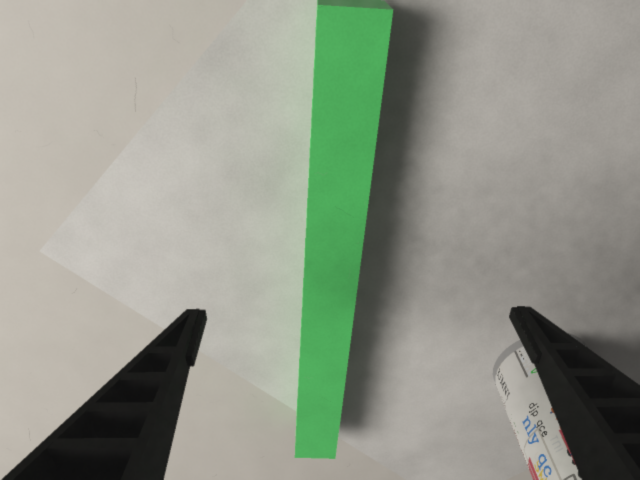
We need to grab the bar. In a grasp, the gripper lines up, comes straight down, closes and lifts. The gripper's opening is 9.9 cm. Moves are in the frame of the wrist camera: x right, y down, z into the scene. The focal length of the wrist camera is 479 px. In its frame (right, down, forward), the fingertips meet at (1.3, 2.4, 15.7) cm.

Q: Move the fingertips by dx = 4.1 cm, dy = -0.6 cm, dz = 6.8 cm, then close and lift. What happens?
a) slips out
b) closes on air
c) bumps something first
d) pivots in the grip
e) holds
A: c
